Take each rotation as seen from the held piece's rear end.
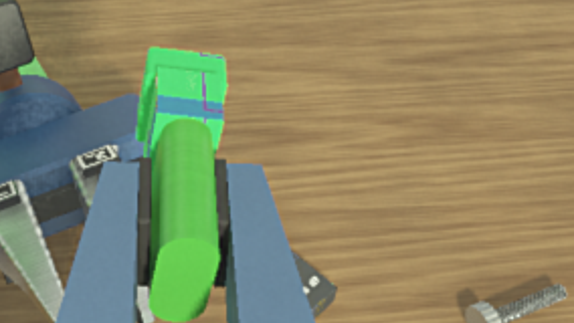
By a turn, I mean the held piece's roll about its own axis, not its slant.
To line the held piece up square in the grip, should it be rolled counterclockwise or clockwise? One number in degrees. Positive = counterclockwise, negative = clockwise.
8
